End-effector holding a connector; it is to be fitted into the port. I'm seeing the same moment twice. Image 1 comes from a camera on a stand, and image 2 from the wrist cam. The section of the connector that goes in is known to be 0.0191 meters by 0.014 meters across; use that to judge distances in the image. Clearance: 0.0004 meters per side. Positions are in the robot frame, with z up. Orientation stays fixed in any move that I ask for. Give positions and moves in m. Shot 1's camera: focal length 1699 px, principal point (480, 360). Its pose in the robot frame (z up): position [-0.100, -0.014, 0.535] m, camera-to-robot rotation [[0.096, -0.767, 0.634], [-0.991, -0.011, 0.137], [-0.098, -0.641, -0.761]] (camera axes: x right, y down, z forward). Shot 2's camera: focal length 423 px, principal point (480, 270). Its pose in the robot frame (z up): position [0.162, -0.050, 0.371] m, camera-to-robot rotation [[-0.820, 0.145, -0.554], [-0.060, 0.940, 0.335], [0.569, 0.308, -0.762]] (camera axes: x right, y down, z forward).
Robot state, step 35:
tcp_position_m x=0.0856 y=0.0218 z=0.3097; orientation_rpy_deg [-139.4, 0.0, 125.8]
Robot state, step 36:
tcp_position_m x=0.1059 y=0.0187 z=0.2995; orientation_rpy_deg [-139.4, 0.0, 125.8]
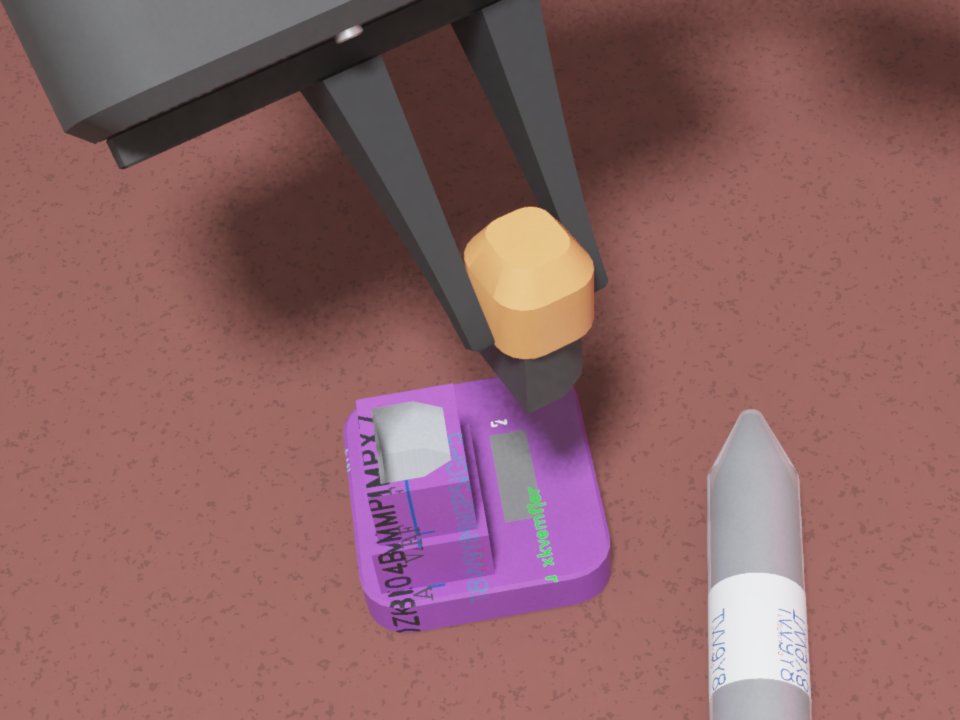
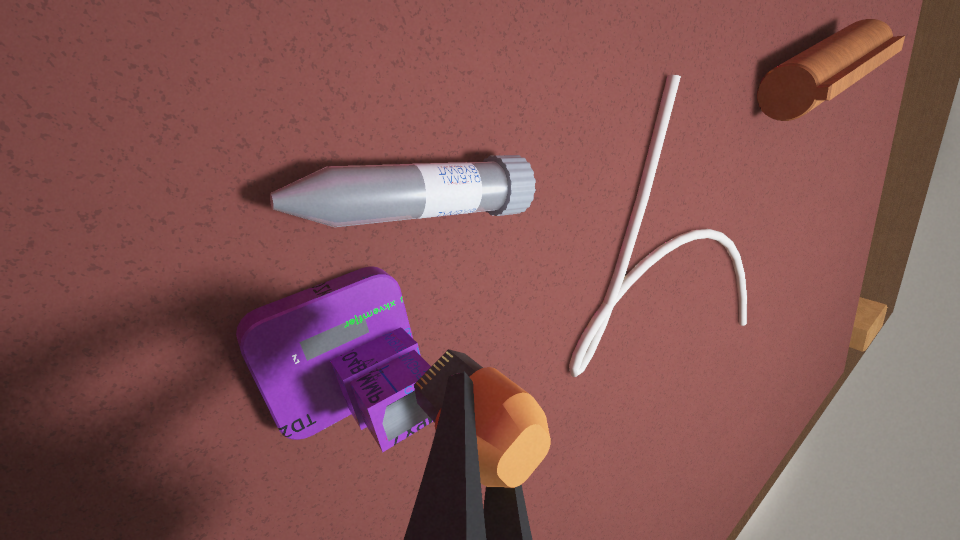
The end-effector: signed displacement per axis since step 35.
x=0.0203 y=-0.0031 z=-0.0102
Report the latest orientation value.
[-139.4, 0.0, 125.8]
